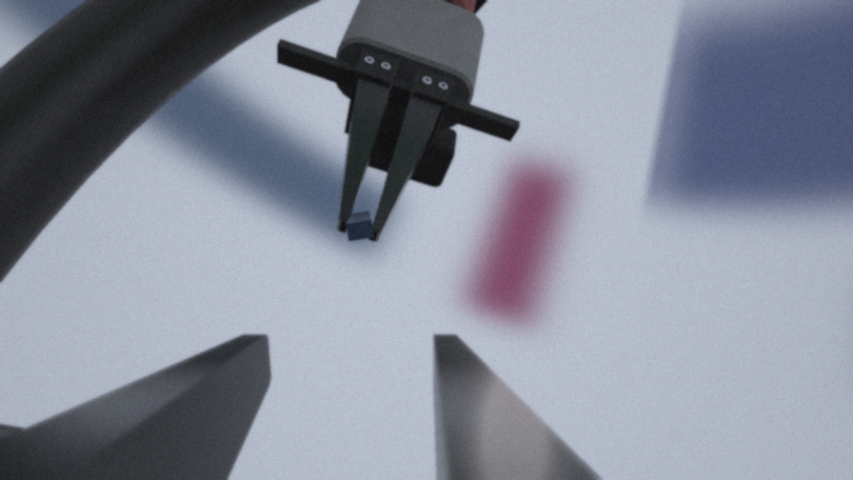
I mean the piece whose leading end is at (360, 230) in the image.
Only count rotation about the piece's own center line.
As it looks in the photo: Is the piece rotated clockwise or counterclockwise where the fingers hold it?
counterclockwise

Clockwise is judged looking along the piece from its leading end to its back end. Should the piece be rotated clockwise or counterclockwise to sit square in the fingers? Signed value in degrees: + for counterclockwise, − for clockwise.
-26

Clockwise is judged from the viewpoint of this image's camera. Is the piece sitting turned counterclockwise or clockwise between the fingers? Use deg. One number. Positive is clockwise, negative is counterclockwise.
-26
